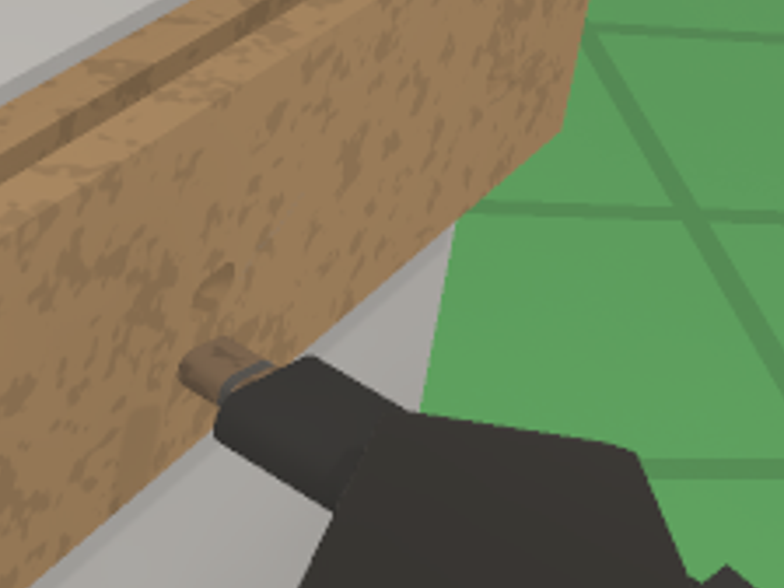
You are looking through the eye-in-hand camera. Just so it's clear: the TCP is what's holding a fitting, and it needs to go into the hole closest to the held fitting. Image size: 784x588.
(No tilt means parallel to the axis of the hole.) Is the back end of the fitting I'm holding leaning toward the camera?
Yes.

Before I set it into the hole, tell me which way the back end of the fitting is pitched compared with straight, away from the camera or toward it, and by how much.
Toward the camera by 9.6°

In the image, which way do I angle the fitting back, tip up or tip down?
Tip down

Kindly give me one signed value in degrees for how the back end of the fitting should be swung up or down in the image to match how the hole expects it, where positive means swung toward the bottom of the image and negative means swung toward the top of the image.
-6.7°

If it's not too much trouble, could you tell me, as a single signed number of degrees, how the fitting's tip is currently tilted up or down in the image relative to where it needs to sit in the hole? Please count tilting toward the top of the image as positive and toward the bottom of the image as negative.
+6.7°

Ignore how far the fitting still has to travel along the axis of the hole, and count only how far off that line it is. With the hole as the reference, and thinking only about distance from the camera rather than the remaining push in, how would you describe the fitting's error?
Closer to the camera than the target

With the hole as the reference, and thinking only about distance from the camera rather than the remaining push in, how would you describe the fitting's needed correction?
Further from the camera

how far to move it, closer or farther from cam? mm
farther, 4 mm

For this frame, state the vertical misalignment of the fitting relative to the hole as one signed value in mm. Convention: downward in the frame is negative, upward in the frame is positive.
-3 mm
